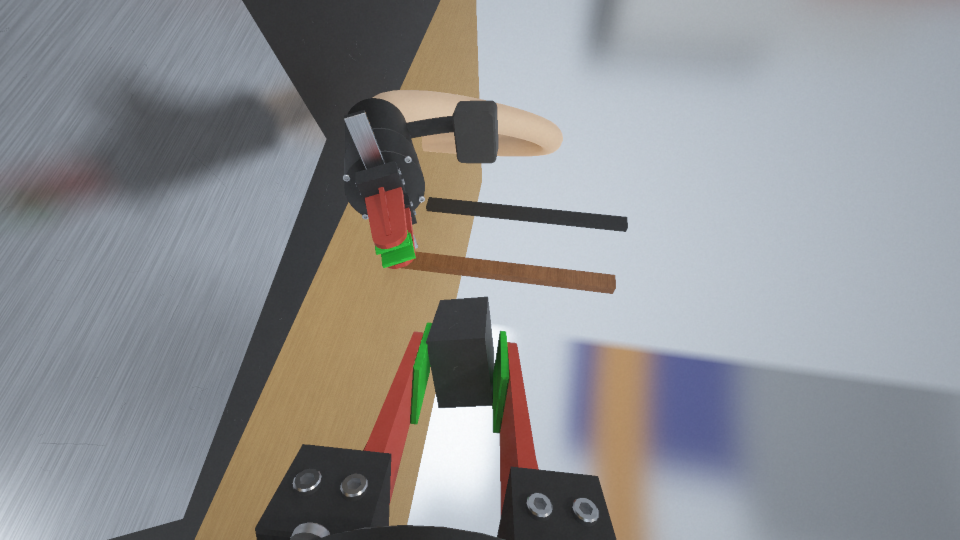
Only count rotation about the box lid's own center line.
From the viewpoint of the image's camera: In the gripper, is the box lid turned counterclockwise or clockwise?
counterclockwise

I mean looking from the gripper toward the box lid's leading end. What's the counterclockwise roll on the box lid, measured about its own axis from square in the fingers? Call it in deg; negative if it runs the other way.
13

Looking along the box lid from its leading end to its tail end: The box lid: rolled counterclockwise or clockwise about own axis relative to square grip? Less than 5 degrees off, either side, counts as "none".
clockwise
